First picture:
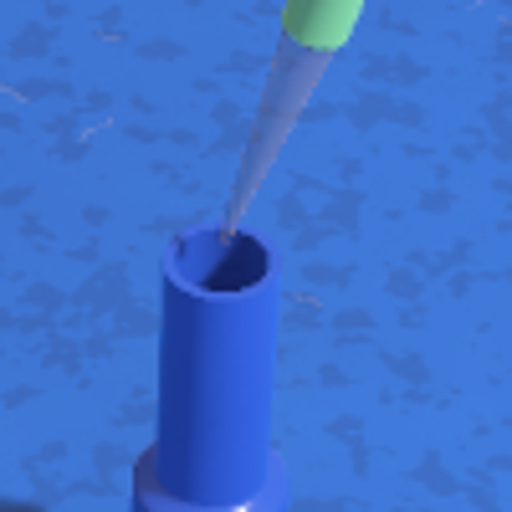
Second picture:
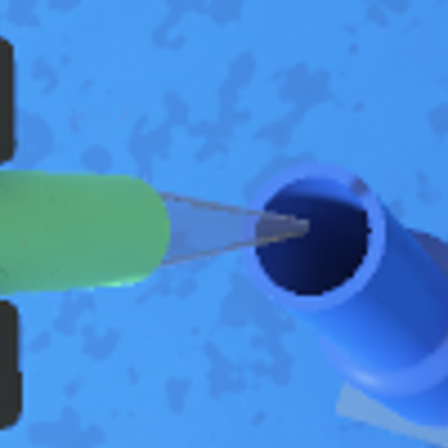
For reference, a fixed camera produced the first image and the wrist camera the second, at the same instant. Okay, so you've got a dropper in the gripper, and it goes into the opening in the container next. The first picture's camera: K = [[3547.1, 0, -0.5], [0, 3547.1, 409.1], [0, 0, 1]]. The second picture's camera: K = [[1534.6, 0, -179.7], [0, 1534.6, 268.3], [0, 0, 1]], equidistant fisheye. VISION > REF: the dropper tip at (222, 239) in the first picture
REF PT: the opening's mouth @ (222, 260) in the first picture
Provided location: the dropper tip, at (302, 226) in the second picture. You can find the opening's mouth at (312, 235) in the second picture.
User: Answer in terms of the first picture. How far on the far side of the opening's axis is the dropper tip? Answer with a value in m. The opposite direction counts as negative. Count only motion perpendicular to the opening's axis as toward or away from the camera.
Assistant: 0.0000

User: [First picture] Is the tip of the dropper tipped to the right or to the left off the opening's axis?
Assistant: Left

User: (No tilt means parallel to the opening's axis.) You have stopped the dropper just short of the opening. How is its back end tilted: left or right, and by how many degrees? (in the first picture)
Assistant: Right, 15°

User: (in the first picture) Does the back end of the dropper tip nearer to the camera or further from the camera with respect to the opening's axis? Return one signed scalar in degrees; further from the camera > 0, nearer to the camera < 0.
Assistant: -2
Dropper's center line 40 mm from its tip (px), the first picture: (310, 36)
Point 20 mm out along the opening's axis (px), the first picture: (227, 153)
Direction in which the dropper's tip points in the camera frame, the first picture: [-0.25, 0.65, 0.72]
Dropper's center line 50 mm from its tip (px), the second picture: (75, 231)
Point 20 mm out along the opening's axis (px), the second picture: (259, 189)
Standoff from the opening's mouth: 0.0041 m
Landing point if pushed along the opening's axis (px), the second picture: (312, 235)
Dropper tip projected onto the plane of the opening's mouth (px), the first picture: (221, 260)
